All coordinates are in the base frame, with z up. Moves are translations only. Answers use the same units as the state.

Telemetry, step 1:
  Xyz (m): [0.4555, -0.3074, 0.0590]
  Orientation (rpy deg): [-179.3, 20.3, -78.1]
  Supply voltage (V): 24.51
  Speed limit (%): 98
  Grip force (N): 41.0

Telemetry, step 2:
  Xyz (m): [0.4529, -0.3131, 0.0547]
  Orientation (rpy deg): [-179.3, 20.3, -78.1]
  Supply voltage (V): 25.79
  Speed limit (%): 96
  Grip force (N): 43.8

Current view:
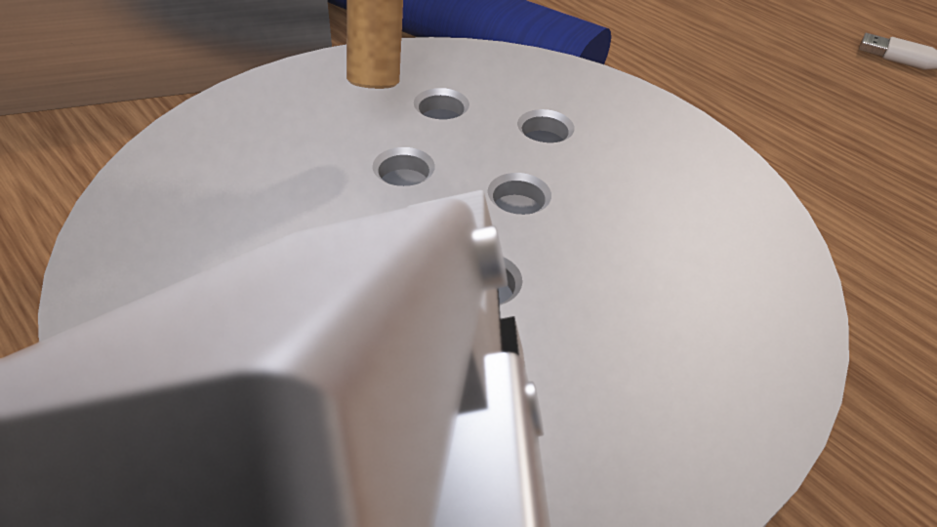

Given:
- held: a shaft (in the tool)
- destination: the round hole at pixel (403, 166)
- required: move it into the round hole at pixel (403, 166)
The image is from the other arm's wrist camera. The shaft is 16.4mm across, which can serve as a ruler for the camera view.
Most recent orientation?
[-179.3, 20.3, -78.1]
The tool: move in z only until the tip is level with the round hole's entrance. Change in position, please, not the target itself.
[0.0000, 0.0000, -0.0238]
